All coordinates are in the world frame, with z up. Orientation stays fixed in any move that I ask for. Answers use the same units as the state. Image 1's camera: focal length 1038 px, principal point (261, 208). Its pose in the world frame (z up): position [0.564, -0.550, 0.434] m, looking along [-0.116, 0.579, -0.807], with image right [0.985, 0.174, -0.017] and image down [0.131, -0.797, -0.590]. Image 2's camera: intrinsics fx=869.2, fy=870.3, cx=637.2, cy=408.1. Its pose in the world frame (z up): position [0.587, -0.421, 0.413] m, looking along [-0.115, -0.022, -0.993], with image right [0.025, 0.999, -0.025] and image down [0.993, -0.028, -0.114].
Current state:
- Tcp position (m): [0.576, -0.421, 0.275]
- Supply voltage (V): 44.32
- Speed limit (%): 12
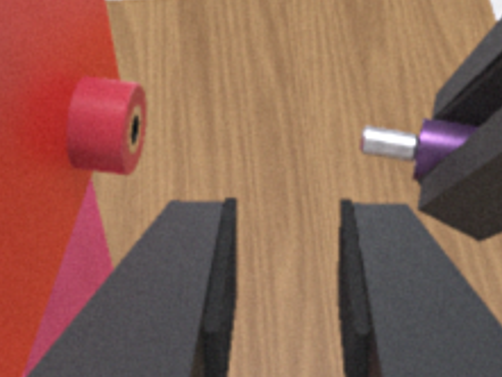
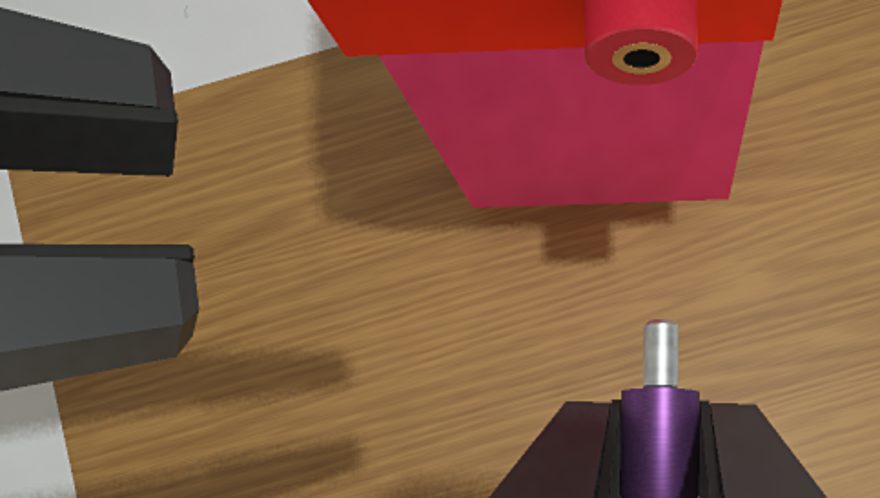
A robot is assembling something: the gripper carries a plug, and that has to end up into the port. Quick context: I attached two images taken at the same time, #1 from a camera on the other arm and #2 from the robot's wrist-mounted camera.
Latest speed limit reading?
12%
